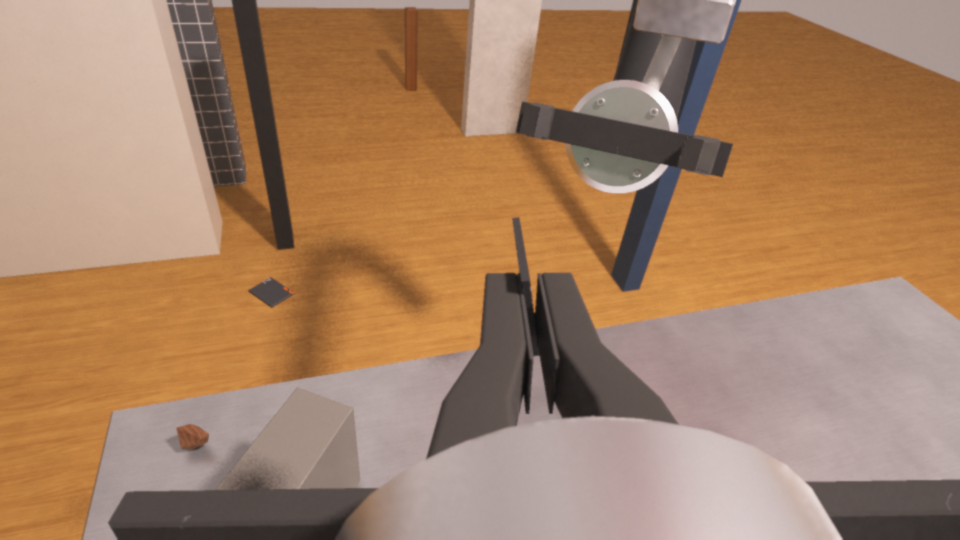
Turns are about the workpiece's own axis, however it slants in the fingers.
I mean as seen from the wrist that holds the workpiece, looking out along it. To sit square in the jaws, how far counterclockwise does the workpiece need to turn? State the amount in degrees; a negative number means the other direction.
-9
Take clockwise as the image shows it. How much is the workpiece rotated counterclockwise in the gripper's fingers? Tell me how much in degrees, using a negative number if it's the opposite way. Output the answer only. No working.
+9
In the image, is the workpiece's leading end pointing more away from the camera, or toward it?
Away
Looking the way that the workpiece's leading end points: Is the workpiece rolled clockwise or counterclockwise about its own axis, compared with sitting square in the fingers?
Counterclockwise
